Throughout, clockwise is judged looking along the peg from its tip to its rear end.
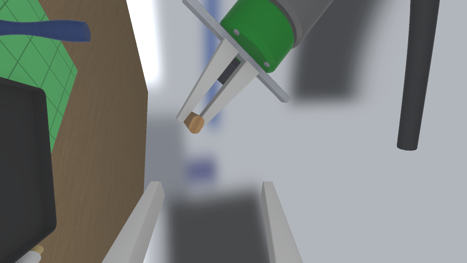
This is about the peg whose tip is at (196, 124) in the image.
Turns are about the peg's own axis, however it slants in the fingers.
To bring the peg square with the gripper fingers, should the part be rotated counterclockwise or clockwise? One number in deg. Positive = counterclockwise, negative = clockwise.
-11

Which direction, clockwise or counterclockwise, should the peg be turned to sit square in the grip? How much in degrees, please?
clockwise, 11°

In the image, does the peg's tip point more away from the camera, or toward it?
toward
